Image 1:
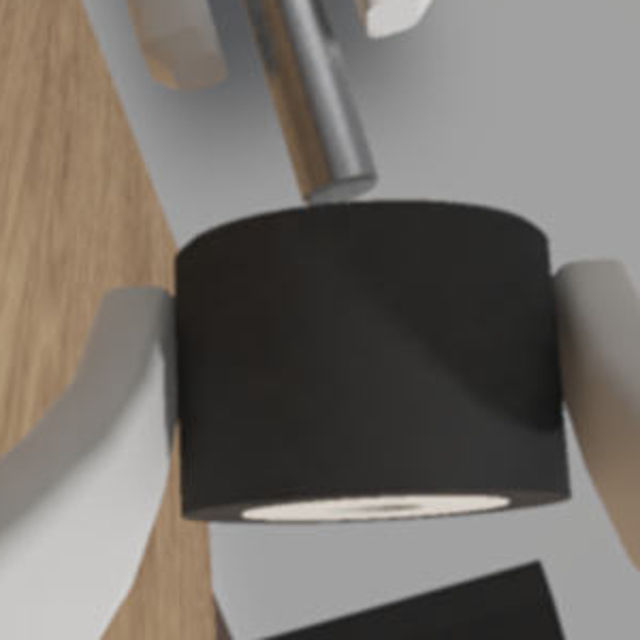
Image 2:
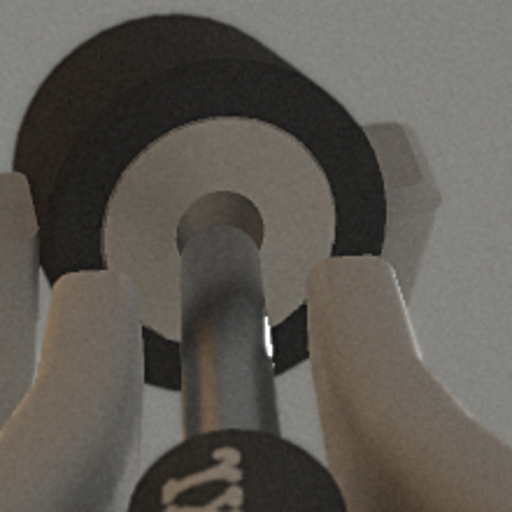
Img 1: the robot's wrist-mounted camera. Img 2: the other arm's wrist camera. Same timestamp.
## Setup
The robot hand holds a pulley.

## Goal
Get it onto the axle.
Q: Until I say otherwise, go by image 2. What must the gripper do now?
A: Swing the pulley's back end 13° right, pivoting on its leading end. Move the pulley 0.6 mm farther from the camera. Then push it straight on.
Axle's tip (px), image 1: [342, 193]
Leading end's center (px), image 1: [359, 247]
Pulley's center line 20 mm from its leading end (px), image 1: [374, 498]
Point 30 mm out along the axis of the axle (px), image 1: [453, 559]
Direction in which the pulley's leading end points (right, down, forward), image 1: [-0.04, -0.97, 0.25]
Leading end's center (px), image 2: [220, 234]
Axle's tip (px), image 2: [220, 260]
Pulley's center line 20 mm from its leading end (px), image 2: [167, 169]
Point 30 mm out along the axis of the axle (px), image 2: [213, 148]
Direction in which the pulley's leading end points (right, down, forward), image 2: [0.18, 0.29, -0.94]
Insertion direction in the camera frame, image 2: [-0.05, 0.34, -0.94]
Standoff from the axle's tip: 4.5 mm
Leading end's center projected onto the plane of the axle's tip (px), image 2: [221, 253]
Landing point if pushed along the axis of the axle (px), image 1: [343, 195]
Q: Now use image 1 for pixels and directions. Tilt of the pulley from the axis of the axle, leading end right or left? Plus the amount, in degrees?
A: Right, 13°
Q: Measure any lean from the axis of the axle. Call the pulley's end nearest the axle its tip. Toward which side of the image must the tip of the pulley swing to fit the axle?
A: Left
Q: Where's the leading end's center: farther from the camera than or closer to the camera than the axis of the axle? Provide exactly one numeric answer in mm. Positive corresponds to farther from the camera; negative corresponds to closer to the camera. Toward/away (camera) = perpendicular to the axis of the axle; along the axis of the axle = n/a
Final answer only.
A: 0.6
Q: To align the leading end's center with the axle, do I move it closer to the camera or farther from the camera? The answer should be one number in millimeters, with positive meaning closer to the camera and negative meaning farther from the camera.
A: 0.6
